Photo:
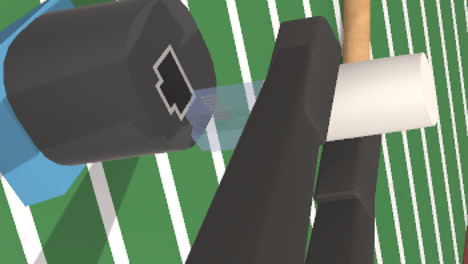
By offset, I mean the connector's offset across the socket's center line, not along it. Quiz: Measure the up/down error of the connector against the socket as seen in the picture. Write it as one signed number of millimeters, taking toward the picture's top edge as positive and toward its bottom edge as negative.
-8.9 mm
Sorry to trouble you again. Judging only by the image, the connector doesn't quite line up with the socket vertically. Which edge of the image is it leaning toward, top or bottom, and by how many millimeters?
Bottom, 8.9 mm
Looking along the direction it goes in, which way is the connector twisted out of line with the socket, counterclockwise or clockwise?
It's twisted 15° counterclockwise out of line.
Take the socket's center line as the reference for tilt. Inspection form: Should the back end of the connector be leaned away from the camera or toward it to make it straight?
The back end should be leaned 2° toward the camera.
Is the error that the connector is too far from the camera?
No
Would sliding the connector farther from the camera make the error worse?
No
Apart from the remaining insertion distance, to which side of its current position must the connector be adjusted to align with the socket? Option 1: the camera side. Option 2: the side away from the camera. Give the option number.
2
